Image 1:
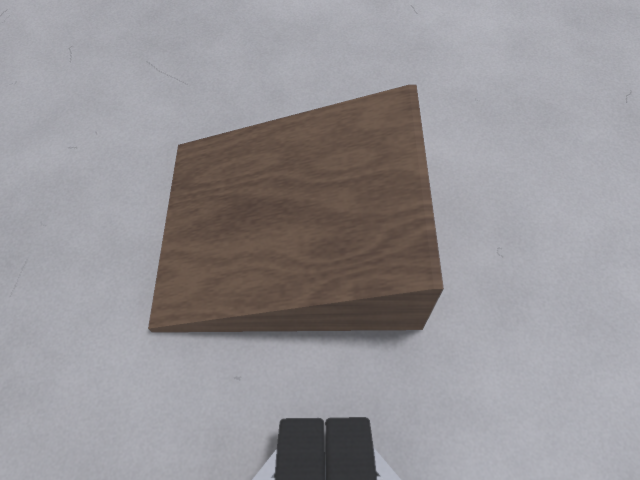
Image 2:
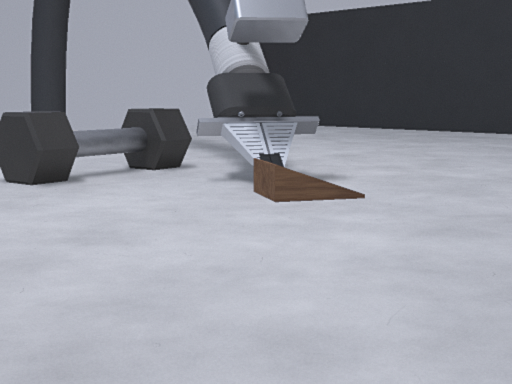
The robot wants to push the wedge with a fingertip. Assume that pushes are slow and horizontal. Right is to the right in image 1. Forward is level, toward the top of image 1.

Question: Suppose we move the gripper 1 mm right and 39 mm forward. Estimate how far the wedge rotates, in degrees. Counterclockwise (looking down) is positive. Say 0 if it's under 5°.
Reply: 0

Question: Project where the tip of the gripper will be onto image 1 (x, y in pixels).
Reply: [327, 266]
